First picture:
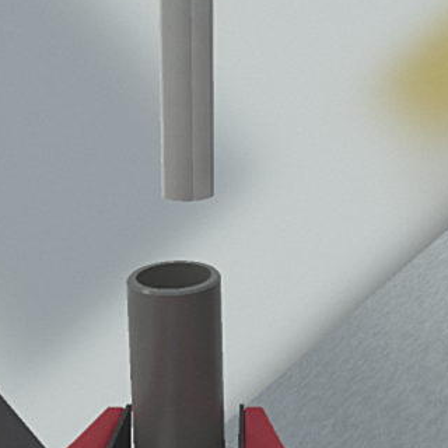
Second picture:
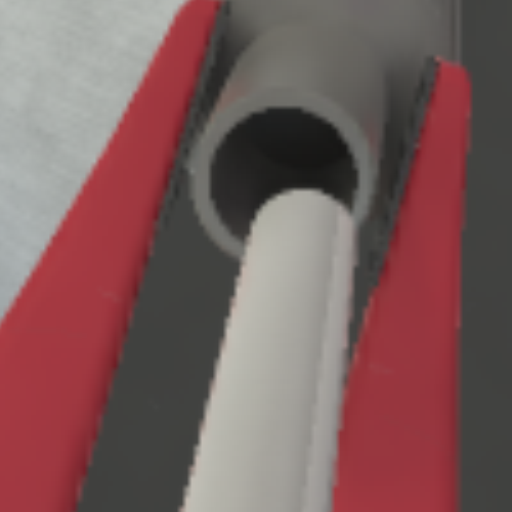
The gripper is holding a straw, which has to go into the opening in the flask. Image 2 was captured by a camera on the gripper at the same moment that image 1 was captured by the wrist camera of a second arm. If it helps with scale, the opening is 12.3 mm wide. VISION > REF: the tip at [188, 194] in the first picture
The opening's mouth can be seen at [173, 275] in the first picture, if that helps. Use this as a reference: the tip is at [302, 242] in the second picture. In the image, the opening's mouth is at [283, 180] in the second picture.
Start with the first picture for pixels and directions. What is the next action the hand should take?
Move the straw 0.27 cm left. Then guide it straight in.
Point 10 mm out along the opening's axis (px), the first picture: [171, 215]
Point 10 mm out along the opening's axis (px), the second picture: [274, 211]
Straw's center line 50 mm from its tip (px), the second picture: [262, 482]
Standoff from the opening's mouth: 1.36 cm
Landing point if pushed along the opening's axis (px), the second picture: [313, 199]
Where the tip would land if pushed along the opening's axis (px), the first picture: [190, 276]
